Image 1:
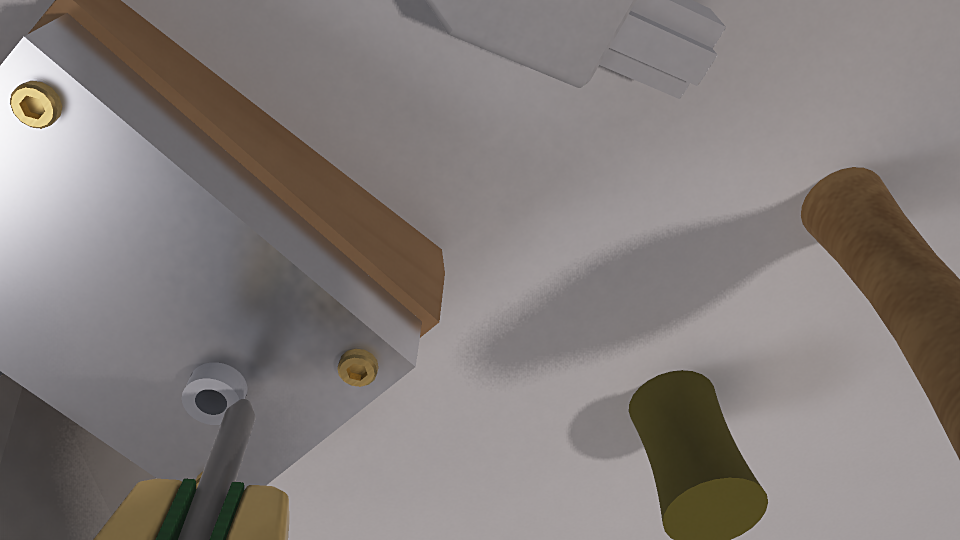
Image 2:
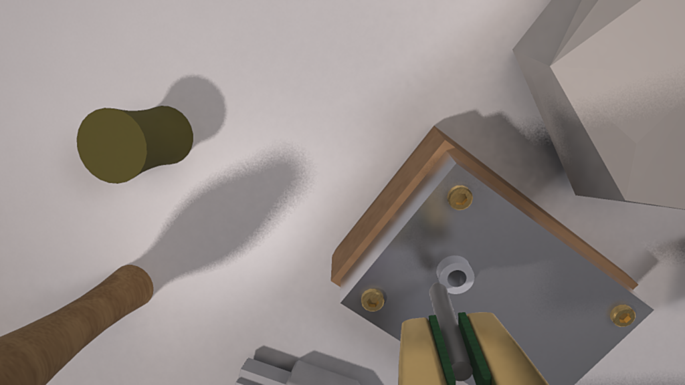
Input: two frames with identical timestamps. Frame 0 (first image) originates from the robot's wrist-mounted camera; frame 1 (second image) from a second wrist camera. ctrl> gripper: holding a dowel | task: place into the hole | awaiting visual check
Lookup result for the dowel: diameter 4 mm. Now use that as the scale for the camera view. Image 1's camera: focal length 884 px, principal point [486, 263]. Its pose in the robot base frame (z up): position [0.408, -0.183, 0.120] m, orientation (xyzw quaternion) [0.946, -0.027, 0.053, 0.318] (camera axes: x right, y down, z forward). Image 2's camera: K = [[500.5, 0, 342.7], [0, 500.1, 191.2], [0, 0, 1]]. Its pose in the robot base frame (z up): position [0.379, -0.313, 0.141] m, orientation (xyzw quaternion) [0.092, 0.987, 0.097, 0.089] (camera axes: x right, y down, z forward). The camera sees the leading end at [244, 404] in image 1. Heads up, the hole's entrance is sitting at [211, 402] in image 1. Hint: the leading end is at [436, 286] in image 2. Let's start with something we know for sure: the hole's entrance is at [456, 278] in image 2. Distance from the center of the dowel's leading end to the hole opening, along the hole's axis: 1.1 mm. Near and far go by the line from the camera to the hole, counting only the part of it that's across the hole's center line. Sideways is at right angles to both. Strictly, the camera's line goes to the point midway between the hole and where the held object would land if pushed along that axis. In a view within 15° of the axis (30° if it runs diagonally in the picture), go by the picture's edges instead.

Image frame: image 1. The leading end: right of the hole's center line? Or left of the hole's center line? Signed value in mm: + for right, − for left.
4
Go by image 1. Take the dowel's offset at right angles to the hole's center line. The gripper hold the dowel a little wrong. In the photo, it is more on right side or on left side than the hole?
Right side
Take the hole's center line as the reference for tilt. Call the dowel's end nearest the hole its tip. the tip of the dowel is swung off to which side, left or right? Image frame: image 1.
left
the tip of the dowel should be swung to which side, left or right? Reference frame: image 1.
right
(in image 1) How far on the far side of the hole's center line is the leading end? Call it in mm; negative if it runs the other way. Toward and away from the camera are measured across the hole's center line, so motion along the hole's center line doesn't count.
-3
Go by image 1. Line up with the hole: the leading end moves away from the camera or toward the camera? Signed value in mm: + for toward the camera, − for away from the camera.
-3
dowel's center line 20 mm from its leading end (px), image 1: [205, 515]
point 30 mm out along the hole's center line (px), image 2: [494, 364]
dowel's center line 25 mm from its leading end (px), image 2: [456, 356]
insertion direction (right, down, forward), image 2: [0.00, -0.32, 0.95]
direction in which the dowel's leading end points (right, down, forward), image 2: [0.04, -0.32, 0.95]
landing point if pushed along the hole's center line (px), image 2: [435, 283]
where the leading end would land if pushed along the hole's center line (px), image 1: [246, 399]
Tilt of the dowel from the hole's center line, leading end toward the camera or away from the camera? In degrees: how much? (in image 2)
away, 1.2 deg
